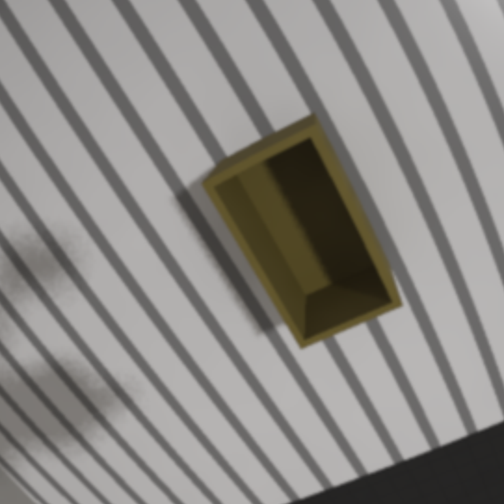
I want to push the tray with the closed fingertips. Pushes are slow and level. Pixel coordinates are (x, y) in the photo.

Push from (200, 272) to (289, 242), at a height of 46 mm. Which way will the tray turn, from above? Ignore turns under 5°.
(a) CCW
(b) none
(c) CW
b
